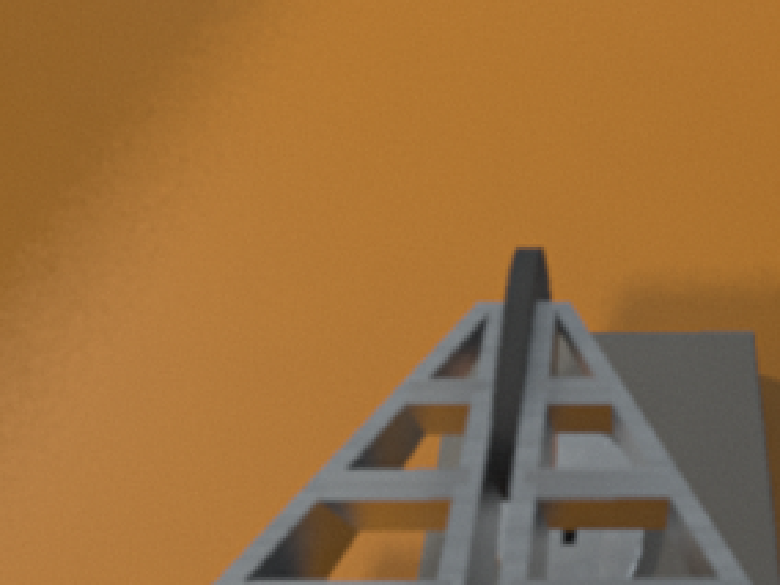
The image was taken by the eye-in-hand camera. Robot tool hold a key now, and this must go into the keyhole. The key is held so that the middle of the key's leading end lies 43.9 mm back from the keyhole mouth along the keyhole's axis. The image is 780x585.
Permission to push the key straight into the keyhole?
Yes. It's lined up and straight, so guide it straight in.

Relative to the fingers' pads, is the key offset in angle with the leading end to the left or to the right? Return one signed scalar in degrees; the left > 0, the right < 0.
0
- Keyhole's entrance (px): (570, 515)
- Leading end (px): (550, 450)
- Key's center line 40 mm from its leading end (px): (521, 353)
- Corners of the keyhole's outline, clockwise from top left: (564, 486), (578, 486), (575, 545), (561, 545)
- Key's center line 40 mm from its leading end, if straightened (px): (521, 352)
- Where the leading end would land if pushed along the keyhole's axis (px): (569, 515)
